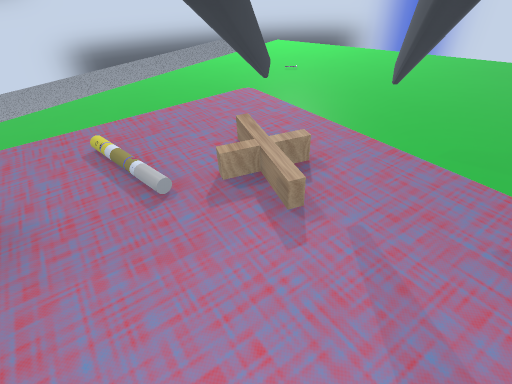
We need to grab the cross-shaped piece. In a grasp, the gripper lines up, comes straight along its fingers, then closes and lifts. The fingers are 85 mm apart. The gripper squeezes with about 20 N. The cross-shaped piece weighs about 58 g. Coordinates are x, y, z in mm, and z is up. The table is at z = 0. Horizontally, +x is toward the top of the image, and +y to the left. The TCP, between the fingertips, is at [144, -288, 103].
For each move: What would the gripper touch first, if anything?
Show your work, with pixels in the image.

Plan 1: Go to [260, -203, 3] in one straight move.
Path of the gripper's tip: [327, 71] to [230, 133]
Height above the table: 103 mm to 3 mm
After 122 mm, a finger hits the cross-shaped piece at [290, 131].
Answer: The cross-shaped piece
